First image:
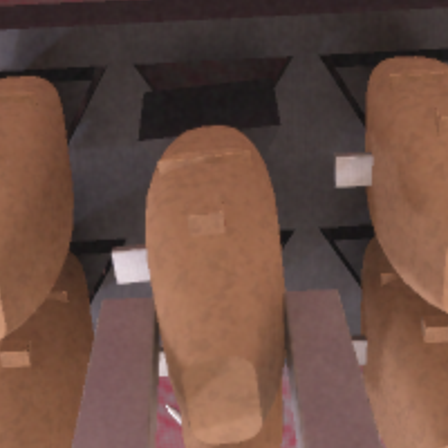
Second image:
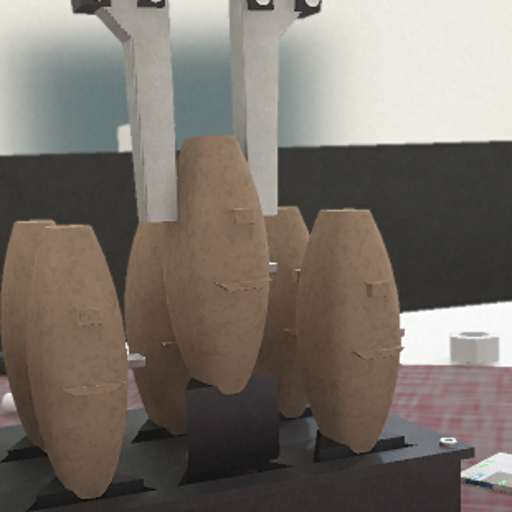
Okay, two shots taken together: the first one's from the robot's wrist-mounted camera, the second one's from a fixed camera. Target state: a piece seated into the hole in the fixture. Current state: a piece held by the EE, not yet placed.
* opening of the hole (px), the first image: x=215, y=102
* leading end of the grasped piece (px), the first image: x=212, y=116
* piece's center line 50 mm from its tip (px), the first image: x=216, y=237
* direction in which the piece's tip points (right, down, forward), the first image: [-0.05, -0.48, 0.88]
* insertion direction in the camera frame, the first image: [-0.05, -0.48, 0.88]
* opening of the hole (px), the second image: x=223, y=465
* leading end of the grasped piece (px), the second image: x=222, y=459
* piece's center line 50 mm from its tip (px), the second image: x=215, y=290
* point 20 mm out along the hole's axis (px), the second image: x=221, y=398
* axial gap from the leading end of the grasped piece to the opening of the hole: 0.8 mm
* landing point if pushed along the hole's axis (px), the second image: x=222, y=462
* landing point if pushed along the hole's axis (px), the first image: x=212, y=114

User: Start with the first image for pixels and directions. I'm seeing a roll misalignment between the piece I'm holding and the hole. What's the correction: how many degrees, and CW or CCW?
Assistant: 4° CW

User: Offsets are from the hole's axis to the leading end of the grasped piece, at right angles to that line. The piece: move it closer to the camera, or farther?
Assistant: Closer

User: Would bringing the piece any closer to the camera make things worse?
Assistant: No

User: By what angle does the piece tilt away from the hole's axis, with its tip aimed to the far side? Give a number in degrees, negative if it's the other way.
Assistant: 0
